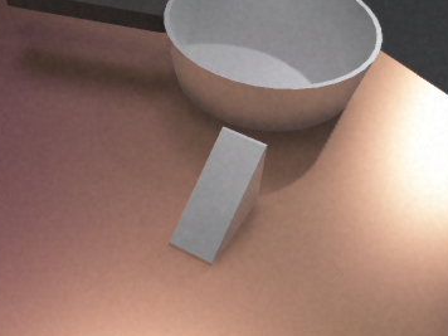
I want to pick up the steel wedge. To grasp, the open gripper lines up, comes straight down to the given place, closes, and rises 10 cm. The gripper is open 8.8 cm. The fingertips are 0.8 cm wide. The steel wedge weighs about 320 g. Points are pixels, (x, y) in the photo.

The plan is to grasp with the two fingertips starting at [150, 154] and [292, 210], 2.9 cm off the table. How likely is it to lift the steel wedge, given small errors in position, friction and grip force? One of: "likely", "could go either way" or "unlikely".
could go either way
